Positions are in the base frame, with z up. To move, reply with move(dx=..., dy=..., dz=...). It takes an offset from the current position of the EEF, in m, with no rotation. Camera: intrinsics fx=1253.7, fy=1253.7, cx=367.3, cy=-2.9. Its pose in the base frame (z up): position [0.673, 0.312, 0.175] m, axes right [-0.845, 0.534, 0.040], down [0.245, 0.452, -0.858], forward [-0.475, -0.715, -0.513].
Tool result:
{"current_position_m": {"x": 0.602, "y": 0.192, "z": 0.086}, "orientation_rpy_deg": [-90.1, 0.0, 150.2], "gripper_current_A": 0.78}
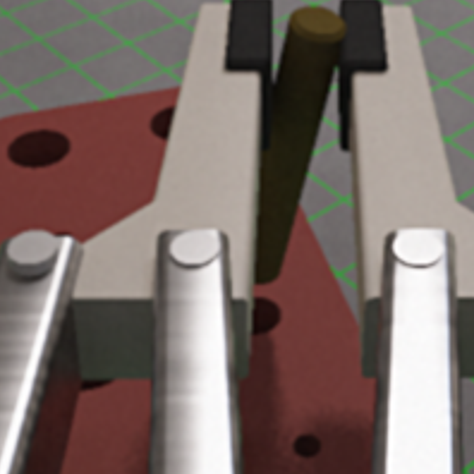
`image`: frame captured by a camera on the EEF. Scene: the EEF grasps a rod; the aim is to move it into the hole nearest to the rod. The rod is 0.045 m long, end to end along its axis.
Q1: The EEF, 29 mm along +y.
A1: move(dx=0.000, dy=0.029, dz=0.000)
